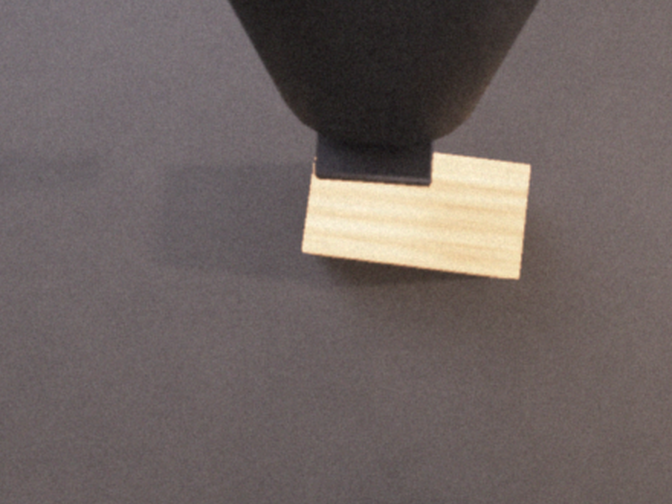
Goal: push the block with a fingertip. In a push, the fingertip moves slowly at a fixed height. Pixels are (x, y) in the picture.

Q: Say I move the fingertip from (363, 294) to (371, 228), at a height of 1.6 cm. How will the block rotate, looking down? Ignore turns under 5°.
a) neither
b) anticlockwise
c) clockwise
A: c
